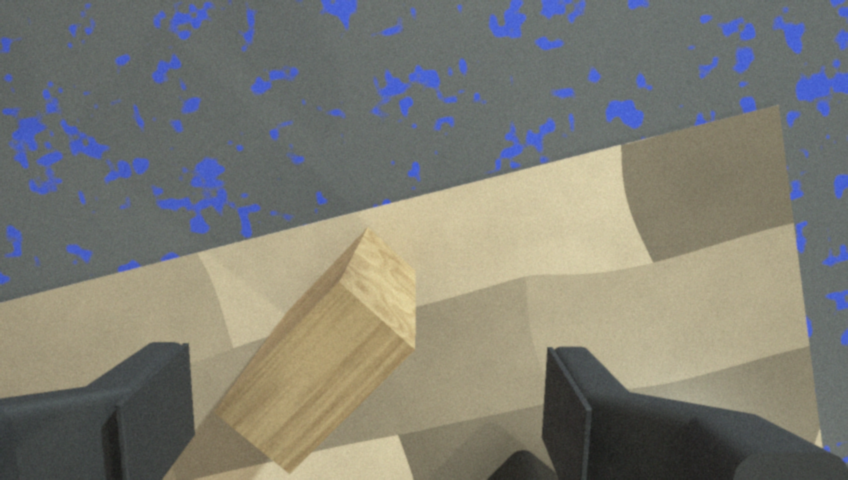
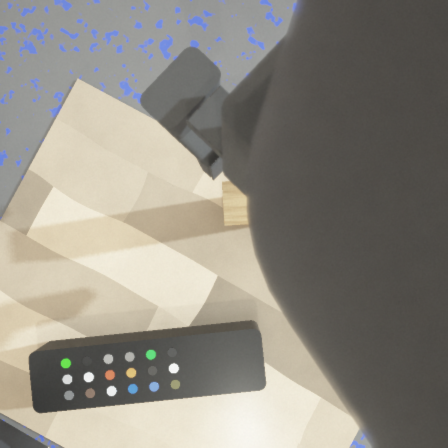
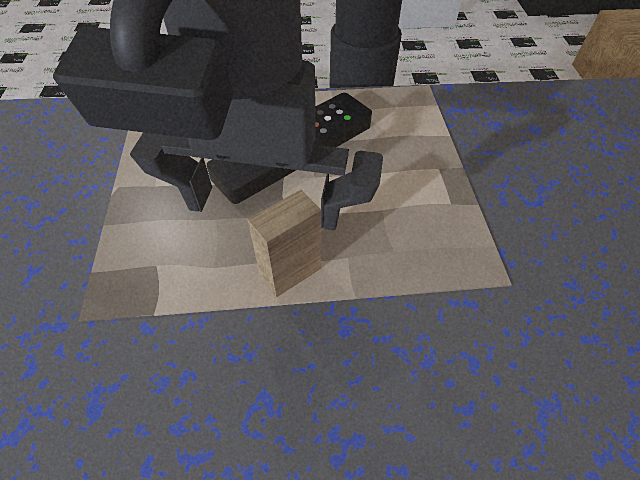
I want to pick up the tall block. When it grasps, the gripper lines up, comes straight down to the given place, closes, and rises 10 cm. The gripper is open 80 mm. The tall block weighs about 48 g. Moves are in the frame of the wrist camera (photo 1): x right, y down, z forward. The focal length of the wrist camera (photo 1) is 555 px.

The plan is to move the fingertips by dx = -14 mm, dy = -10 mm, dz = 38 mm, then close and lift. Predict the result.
It's held firmly, and lifts cleanly.

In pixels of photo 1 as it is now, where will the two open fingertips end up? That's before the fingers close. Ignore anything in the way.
[198, 320] and [469, 323]

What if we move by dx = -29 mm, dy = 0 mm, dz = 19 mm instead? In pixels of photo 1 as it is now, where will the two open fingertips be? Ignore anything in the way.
[112, 370] and [419, 373]

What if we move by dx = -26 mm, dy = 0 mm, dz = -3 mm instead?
[68, 393] and [430, 396]

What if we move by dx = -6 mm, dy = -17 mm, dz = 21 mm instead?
[204, 304] and [506, 308]

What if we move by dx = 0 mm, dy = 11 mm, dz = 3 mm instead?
[198, 432] and [540, 435]

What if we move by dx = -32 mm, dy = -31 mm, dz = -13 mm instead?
[6, 253] and [400, 258]

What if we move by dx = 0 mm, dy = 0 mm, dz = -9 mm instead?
[174, 400] and [553, 404]
